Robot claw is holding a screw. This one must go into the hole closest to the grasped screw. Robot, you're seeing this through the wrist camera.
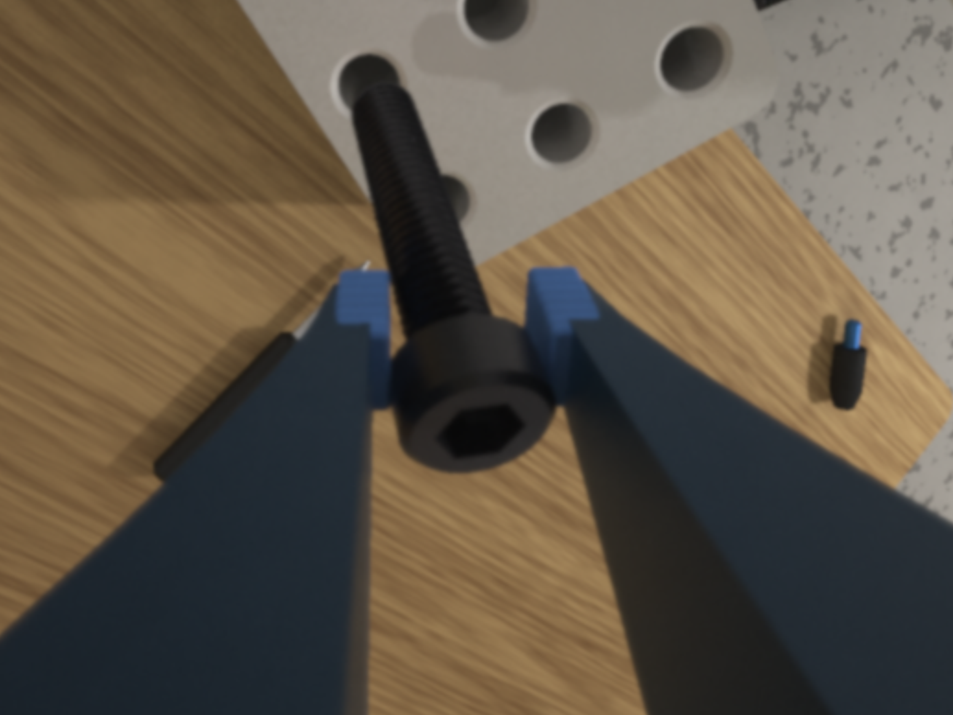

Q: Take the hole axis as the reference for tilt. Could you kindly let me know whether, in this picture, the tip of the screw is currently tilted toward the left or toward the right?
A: The tip is tilted toward the left.

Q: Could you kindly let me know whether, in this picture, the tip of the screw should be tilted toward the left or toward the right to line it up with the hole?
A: The tip should be tilted toward the right.

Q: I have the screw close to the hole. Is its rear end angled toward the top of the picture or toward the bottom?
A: Bottom

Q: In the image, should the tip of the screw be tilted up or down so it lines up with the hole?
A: down

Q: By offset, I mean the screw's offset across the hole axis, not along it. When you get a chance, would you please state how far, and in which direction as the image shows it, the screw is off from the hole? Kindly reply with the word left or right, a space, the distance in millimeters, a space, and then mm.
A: right 3.0 mm

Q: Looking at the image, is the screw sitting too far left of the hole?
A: No

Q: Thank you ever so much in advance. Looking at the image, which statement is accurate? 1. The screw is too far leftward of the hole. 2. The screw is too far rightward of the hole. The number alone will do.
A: 2

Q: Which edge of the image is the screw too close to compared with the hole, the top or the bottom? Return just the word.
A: top
